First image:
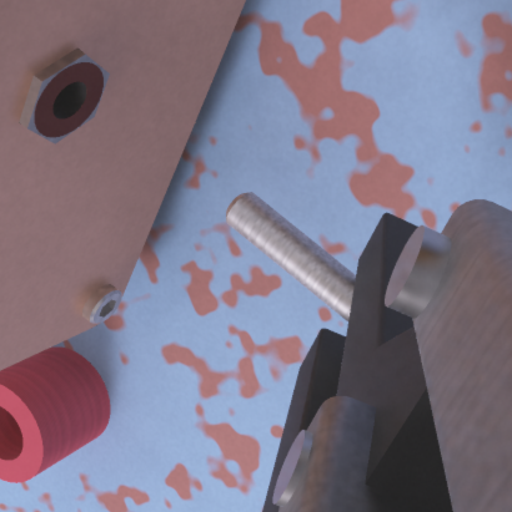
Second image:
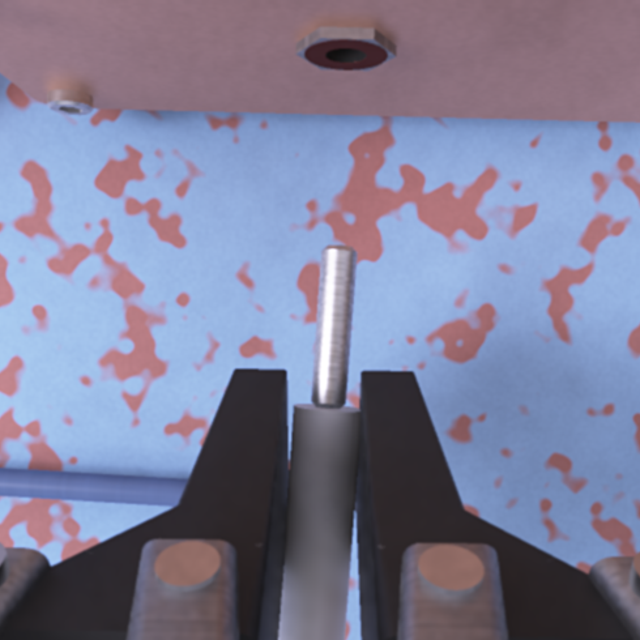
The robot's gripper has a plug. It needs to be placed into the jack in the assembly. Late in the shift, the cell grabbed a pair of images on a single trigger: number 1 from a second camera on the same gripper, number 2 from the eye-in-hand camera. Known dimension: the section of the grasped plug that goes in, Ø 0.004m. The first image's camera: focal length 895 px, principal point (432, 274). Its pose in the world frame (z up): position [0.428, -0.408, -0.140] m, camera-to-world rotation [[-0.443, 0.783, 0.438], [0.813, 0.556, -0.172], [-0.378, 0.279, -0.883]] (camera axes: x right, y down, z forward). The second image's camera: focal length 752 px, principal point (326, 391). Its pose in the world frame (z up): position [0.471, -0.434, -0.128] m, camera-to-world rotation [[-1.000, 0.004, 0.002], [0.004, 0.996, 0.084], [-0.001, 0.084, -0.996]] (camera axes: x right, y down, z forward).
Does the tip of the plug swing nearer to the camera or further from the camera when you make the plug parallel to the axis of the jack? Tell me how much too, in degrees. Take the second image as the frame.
0°
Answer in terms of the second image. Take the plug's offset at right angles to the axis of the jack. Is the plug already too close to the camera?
No
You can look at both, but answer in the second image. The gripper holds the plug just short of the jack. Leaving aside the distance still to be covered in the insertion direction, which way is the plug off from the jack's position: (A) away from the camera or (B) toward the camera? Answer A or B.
A
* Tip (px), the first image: (236, 204)
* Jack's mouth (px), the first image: (69, 100)
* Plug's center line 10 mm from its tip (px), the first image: (312, 266)
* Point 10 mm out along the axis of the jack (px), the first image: (144, 156)
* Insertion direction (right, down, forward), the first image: [-0.80, -0.58, 0.16]
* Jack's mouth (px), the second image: (345, 55)
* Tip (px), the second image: (339, 246)
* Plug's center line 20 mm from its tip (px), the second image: (326, 425)
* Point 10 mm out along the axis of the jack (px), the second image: (343, 153)
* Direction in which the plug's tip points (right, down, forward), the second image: [0.07, -0.99, -0.08]
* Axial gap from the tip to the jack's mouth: 19.4 mm
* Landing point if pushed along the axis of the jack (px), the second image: (344, 65)
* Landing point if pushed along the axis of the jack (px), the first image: (91, 97)
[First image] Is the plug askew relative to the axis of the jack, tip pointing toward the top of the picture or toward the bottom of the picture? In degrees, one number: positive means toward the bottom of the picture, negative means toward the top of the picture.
-2
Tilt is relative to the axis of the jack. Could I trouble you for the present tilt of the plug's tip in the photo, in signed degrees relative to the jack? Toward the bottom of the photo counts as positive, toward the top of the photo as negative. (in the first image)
-2°
